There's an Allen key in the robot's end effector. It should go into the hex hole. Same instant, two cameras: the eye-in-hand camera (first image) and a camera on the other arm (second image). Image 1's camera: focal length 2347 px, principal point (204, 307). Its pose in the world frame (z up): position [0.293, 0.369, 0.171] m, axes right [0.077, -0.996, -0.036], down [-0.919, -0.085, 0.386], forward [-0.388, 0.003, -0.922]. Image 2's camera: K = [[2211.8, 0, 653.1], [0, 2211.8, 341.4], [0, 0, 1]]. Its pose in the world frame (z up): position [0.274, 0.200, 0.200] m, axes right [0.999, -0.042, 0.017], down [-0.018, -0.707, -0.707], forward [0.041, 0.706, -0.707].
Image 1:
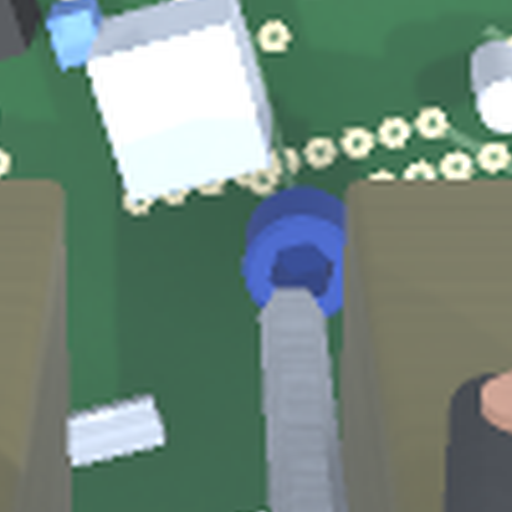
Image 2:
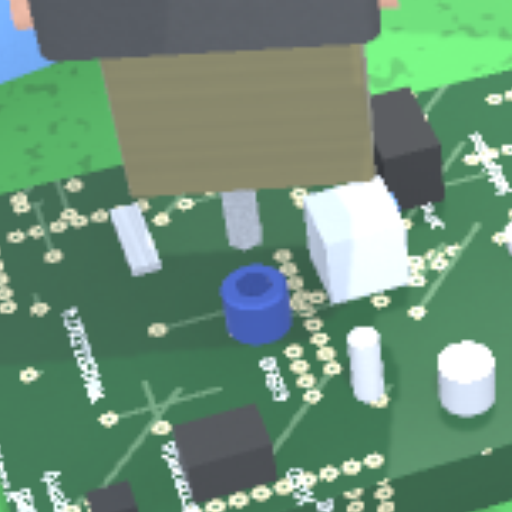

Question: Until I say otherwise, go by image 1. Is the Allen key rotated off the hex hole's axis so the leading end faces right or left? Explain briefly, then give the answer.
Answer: Leading end at (291, 313)
20 mm back along its center line: (305, 476)
If it were straight, that would be at (290, 476)
The difference has a component of 15.1 px right
At about 20.98 px/mm, that's 15.1 / 20.98 = 0.7 mm
Its back end leans asin(0.7 / 20) = 2° that way, so its leading end points left
Final answer: Left
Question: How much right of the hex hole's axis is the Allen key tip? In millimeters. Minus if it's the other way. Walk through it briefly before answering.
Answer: Leading end at (291, 313), hex hole at (301, 272)
Gap along the axis ≈ 5.7 mm
Pushed straight in, it lands at (291, 275)
Its miss has a component of 10.0 px left
Scale that way ≈ 17.32 px/mm
Offset = 10.0 / 17.32 = 0.6 mm
Final answer: -0.6
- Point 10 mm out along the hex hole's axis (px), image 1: (302, 341)
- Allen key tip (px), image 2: (245, 239)
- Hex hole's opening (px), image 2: (253, 284)
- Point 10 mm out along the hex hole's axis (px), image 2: (242, 210)
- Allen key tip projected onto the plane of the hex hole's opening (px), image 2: (252, 280)
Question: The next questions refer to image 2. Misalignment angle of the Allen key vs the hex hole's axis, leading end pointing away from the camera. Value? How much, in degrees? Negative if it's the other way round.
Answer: 2
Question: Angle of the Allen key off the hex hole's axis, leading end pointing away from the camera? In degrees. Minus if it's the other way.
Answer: 2
